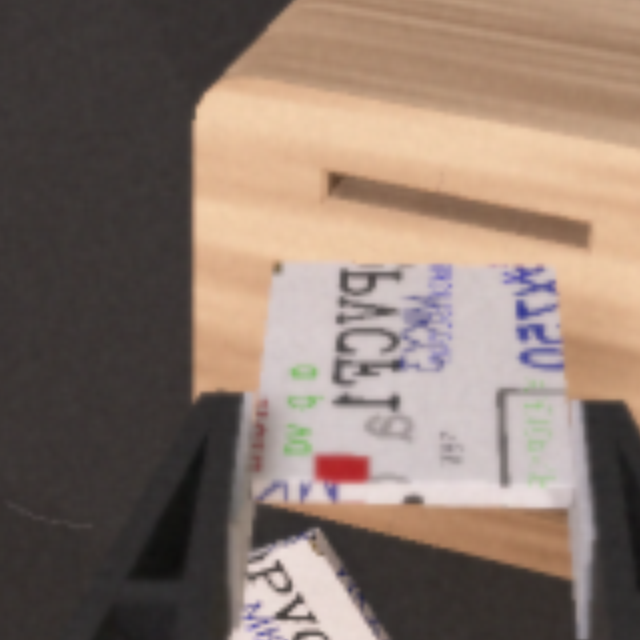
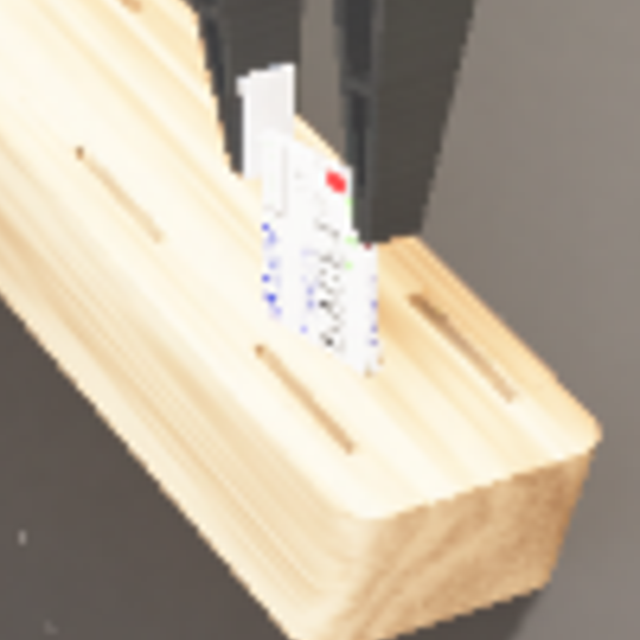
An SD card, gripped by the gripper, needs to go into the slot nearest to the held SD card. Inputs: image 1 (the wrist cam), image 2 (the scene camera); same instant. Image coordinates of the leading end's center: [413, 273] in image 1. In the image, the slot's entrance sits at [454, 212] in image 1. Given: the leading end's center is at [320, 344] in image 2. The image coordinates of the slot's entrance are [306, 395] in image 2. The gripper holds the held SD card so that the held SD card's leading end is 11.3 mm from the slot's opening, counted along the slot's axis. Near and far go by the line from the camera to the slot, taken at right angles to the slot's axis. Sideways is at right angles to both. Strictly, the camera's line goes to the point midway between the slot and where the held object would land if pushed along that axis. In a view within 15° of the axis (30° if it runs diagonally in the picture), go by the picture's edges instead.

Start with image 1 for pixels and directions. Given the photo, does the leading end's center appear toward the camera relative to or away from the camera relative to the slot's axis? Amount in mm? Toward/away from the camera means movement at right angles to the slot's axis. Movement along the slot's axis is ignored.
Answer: 0 mm
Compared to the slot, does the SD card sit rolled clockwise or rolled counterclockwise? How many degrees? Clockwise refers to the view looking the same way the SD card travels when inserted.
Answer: Counterclockwise, 1°
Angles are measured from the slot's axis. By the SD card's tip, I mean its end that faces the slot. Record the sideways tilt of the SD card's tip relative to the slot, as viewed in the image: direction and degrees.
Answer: Left, 16°
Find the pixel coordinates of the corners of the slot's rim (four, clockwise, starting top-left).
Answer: [326, 174], [588, 226], [586, 252], [325, 199]
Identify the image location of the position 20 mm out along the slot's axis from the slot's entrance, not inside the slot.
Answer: [380, 322]
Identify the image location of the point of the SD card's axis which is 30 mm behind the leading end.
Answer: [410, 478]
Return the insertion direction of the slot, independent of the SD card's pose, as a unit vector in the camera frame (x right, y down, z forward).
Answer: [0.37, -0.38, 0.85]
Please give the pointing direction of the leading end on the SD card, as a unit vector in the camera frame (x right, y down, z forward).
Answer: [0.06, -0.41, 0.91]
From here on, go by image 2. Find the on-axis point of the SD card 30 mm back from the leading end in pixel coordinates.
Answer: [318, 169]
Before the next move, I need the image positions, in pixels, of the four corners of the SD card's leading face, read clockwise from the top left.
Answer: [264, 315], [275, 311], [379, 373], [367, 377]
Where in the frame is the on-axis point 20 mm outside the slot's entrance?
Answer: [331, 304]
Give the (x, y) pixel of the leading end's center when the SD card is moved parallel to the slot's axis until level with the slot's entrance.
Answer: [306, 395]
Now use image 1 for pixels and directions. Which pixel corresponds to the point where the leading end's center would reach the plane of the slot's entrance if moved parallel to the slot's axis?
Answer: [454, 213]
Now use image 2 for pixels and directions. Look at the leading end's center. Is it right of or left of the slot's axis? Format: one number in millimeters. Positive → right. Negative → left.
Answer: 0
